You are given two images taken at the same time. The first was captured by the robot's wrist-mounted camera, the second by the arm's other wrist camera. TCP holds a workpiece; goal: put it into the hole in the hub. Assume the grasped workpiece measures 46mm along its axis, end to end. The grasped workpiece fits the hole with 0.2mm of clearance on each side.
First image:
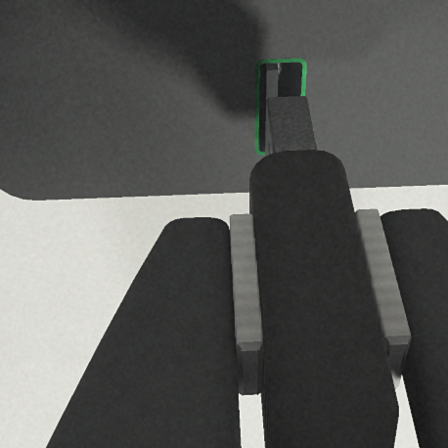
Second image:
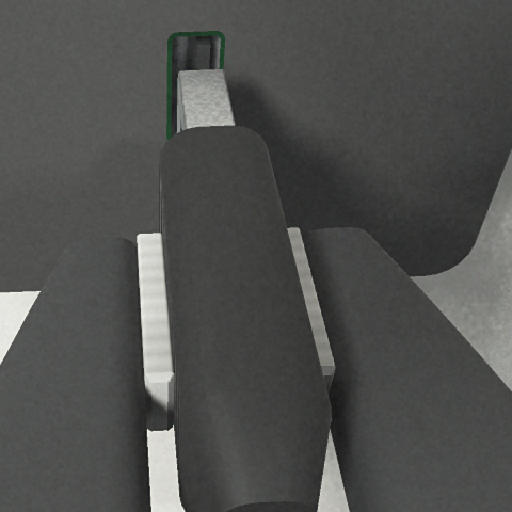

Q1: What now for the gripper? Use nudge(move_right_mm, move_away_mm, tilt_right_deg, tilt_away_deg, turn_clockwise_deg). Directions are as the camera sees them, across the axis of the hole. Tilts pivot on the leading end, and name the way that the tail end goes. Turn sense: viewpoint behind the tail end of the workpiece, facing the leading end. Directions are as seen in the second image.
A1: nudge(0.1, 0.2, 0, 0, 0)
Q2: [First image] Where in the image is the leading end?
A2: (284, 140)
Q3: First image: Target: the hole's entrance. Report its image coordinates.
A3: (279, 109)
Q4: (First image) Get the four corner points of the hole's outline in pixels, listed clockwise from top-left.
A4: (259, 63), (302, 61), (297, 150), (258, 152)
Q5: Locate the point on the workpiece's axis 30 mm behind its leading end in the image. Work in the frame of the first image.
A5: (314, 345)
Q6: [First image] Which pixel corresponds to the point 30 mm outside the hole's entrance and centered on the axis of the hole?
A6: (306, 292)
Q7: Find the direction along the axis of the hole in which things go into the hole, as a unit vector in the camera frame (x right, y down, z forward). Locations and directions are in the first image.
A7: [-0.04, -0.74, 0.68]
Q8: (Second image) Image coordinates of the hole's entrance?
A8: (194, 90)
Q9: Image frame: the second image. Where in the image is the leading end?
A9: (198, 121)
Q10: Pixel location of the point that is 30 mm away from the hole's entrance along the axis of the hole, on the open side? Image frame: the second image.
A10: (225, 289)
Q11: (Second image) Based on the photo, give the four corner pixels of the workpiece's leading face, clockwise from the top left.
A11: (177, 69), (224, 67), (217, 168), (175, 170)
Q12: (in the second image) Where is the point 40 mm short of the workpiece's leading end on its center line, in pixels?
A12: (250, 455)
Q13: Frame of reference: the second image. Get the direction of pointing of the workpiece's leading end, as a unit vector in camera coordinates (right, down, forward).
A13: [-0.04, -0.74, 0.68]
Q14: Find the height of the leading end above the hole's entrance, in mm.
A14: 6.2 mm
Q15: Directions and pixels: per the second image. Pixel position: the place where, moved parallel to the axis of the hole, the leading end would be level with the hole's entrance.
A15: (193, 89)
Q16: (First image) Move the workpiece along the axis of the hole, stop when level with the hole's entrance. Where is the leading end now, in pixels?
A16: (280, 110)
